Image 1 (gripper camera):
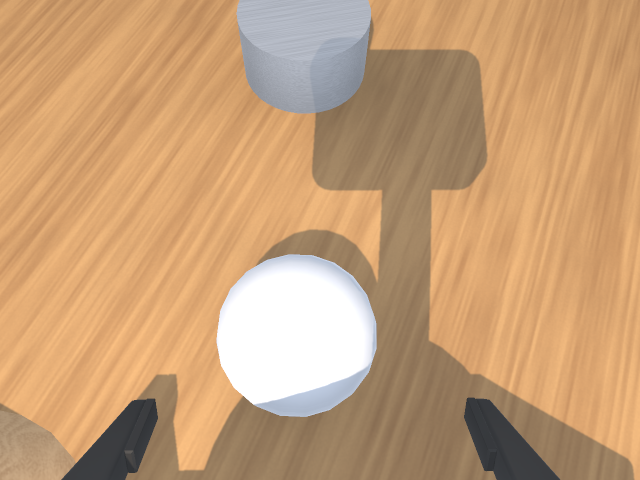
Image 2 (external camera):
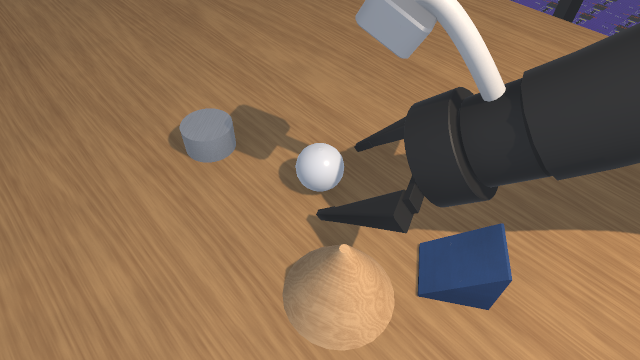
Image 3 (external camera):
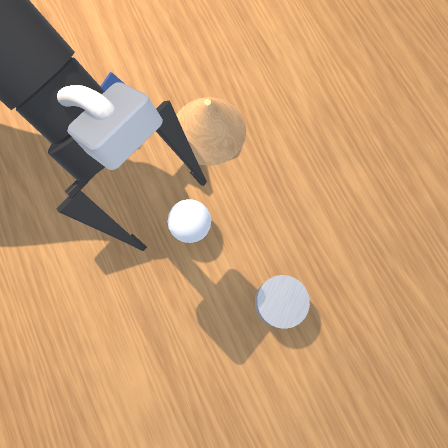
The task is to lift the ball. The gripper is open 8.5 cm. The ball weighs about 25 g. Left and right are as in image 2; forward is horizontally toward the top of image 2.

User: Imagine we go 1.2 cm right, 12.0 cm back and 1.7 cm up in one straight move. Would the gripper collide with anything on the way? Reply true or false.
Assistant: true
